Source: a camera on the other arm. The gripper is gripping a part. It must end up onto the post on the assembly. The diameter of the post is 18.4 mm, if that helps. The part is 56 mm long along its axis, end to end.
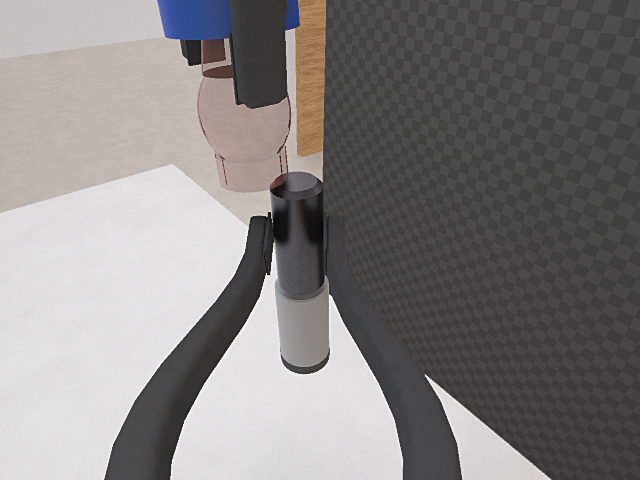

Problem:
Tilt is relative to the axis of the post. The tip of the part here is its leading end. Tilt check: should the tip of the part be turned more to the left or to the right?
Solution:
left
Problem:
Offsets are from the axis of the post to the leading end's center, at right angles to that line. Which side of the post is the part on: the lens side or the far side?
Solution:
the far side
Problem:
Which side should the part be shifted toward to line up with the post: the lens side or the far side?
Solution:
the lens side
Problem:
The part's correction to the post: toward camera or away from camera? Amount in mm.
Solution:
Toward camera, 2 mm.
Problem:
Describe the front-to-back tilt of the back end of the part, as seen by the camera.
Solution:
Leaning away from the camera
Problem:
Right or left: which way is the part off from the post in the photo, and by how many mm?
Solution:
Left, 14 mm
